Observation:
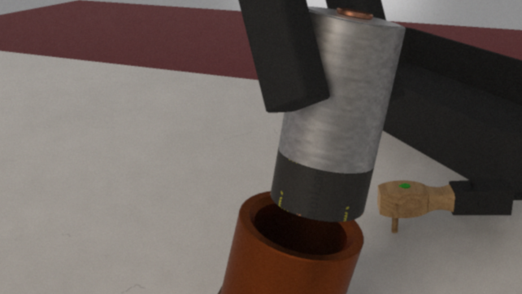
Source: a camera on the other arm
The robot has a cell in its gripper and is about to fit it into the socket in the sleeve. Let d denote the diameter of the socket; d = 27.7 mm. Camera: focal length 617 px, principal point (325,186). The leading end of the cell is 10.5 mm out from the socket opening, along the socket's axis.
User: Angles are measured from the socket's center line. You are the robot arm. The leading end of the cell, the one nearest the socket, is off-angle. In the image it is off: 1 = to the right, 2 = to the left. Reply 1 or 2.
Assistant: 1
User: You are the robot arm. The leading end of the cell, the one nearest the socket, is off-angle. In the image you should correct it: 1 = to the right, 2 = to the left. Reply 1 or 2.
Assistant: 2
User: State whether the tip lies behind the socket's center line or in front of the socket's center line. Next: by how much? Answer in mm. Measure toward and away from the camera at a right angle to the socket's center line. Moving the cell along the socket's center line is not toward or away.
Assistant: in front, 5 mm
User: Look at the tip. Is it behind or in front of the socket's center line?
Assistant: in front
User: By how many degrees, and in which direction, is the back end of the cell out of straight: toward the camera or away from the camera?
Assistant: 6°, away from the camera
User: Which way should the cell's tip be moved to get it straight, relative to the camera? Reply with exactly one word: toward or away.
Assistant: away
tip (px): (317,202)
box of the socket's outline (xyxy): [255, 197, 348, 250]
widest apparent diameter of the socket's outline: 96 px
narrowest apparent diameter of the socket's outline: 48 px
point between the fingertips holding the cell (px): (342,103)
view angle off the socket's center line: 60°
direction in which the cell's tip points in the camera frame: [-0.19, 0.92, 0.34]
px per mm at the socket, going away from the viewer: 1.7
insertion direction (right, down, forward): [-0.25, 0.86, 0.44]
